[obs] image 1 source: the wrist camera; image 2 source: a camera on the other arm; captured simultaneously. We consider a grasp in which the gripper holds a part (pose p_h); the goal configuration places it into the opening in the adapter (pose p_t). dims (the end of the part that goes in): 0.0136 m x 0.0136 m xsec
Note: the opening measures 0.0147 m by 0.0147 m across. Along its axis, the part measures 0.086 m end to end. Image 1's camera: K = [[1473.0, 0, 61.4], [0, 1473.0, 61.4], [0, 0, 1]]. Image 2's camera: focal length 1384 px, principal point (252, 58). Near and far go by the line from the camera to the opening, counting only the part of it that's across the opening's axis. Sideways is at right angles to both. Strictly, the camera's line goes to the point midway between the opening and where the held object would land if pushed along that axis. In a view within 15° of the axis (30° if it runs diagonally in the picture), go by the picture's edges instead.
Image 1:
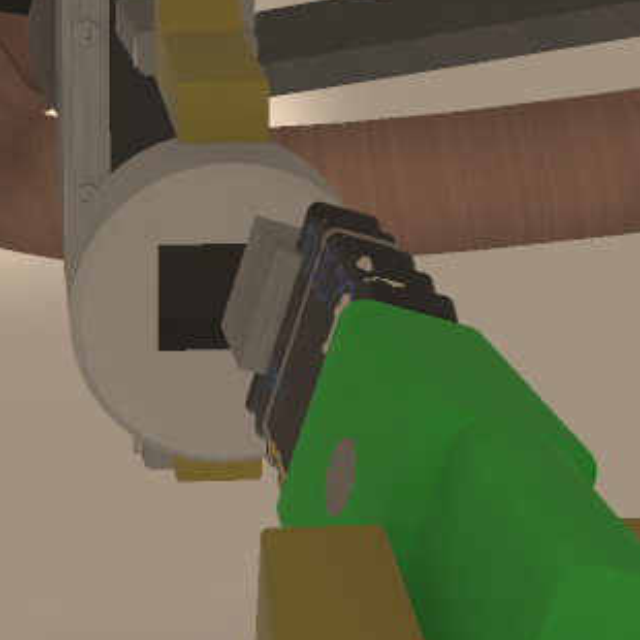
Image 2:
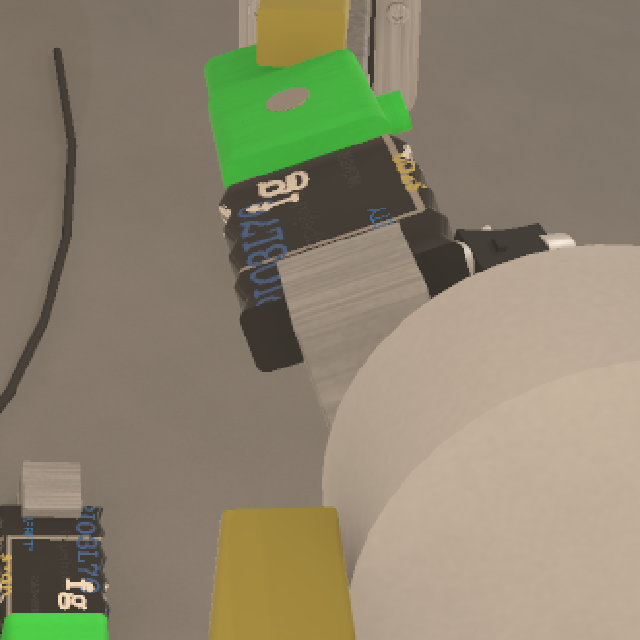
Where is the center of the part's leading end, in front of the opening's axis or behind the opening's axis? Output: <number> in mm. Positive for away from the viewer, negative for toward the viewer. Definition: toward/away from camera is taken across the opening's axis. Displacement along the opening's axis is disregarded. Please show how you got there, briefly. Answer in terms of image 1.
Image 1: tip at (293, 284), opening at (214, 297)
Image 2: tip at (379, 366), opening at (533, 441)
Let g be the gap along the axis, d the offset away from image 1's camera, and s the offset to the right in image 1
s ≈ 9.6 mm
In image 1 it looks 1.5 mm out along the axis: 0.38 g + 0.92 d - 0.06 s = 1.5
In image 2 it looks 11.6 mm out along the axis: 0.62 g - 0.55 d - 0.55 s = 11.6
Solving: g = 21.4 mm, d = -6.6 mm
=> -6.6
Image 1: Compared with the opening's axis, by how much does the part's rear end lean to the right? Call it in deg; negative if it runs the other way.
1
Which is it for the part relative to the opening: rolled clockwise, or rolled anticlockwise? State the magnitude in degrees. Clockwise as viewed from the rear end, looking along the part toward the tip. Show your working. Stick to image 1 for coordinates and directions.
Across its tip, its midline runs from (276, 335) to (310, 232)
Matched to the opening, that would run from (292, 337) to (293, 230)
So it's rolled about 17° clockwise
=> Clockwise, 17°
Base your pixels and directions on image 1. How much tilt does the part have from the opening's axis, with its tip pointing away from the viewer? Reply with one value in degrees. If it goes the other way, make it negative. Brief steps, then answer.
If it were straight, the part would be seen about 23° from end-on
It's seen about 21° from end-on
Its rear end leans 23 - 21 = 2° toward the viewer, so its tip points away from the viewer
=> 2
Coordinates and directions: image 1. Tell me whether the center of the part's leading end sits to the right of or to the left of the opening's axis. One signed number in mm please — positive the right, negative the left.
9.6
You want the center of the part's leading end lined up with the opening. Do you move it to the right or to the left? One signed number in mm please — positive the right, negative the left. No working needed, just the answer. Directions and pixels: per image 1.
-9.6
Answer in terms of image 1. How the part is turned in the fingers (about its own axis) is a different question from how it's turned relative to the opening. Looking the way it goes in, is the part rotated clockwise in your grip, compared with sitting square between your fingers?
Yes
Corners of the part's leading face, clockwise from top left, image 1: (256, 217), (363, 246), (329, 349), (223, 321)
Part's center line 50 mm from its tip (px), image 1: (406, 472)
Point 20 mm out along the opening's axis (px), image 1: (236, 358)
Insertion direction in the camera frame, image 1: [-0.03, -0.21, 0.98]
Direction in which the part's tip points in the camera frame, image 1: [-0.03, -0.16, 0.99]
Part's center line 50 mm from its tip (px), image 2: (307, 158)
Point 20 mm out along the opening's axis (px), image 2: (482, 315)
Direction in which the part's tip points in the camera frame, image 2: [0.10, 0.34, -0.93]
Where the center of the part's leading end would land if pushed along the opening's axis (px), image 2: (415, 508)
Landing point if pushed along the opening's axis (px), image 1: (263, 225)
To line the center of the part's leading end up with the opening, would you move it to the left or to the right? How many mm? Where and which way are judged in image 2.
Right, 11.1 mm
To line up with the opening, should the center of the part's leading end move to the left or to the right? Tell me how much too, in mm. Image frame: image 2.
Right, 11.1 mm
